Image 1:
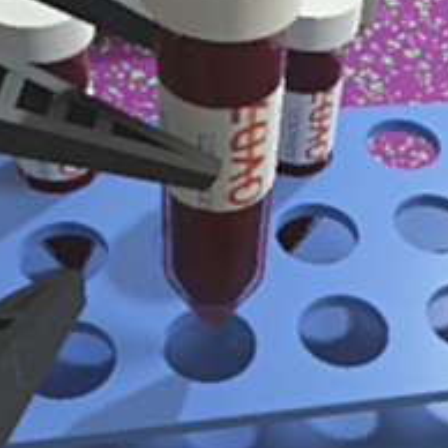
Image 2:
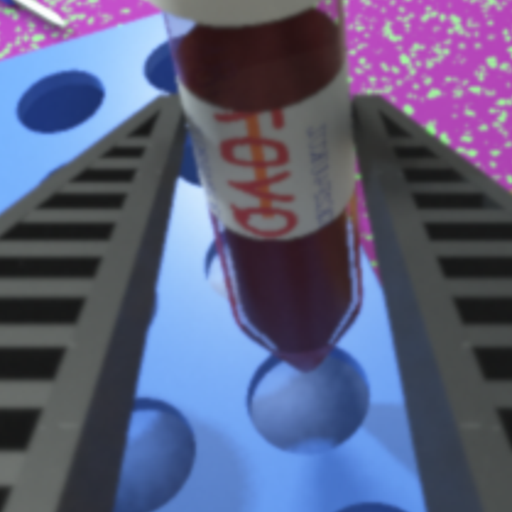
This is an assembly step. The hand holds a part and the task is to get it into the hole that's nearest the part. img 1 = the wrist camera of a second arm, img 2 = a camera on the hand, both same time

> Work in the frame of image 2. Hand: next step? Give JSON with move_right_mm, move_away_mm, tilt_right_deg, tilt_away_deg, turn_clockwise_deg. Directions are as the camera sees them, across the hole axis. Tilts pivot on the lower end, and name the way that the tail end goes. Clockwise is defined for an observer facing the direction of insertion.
{"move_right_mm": -1.4, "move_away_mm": -1.0, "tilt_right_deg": -2, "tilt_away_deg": 0, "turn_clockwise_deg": 0}
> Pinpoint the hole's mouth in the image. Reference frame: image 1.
(209,343)
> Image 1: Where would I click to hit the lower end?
(213,318)
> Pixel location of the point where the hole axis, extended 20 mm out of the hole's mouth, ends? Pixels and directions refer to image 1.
(210,303)
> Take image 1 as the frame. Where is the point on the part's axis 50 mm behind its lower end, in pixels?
(216,203)
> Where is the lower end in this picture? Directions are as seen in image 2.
(306,359)
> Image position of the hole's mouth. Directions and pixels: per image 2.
(308,395)
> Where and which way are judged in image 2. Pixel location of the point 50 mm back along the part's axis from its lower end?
(285,220)
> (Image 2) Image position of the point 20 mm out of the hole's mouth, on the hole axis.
(297,350)
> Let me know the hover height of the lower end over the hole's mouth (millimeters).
14.4 mm
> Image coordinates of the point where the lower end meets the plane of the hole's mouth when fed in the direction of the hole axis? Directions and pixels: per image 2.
(312,390)
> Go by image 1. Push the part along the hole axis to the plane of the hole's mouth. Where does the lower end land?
(212,347)
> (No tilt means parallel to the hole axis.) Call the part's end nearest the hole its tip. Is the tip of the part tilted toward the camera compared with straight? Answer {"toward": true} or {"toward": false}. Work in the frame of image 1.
{"toward": false}
